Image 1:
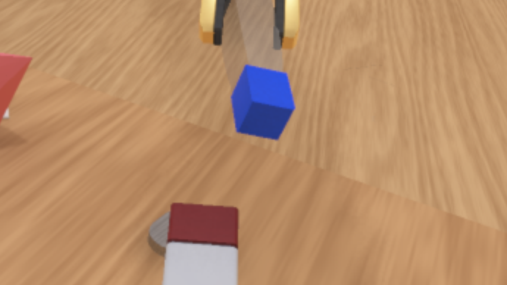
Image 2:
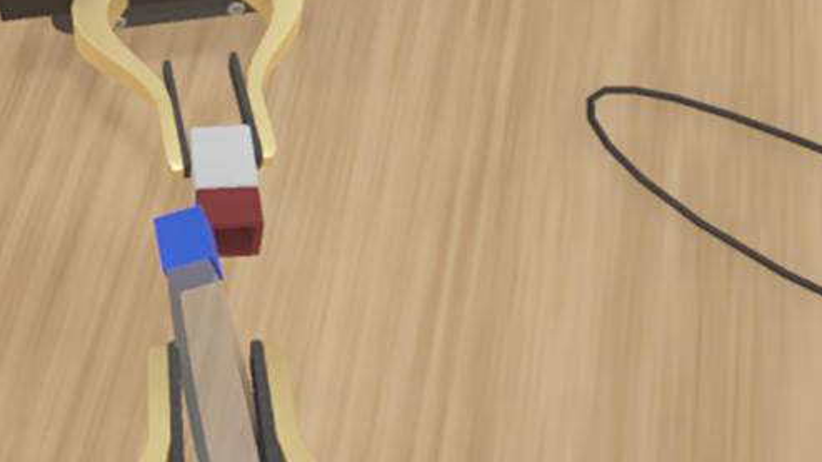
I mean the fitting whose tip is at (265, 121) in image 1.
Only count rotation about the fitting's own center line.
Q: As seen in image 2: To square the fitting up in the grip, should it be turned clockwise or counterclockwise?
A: Clockwise

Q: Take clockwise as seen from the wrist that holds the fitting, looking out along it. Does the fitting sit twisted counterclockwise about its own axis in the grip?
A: Yes

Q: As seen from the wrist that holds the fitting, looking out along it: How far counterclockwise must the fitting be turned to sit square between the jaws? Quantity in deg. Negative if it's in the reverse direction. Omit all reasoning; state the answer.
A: -16

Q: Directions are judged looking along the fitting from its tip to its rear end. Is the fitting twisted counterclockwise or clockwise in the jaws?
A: Clockwise
